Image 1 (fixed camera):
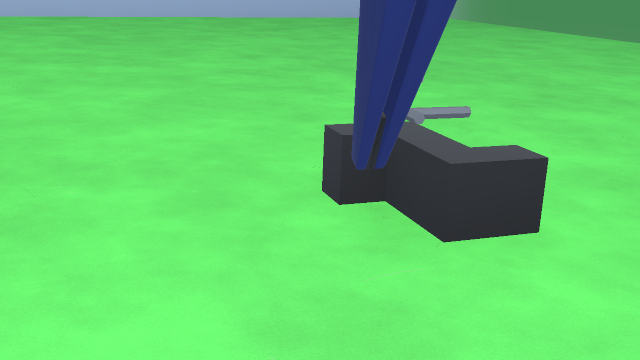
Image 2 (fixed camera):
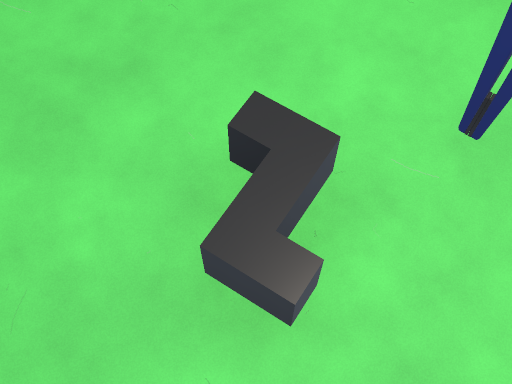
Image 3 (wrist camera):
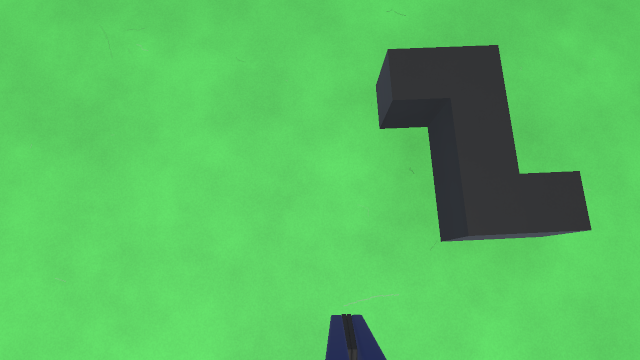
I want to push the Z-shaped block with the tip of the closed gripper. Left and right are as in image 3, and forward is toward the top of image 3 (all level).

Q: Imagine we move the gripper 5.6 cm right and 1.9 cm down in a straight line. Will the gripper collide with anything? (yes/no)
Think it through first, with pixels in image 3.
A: Path of the gripper's tip: [346, 321] to [487, 313]
Height above the table: 4.3 cm to 2.4 cm
Nothing is in the way.
Answer: no
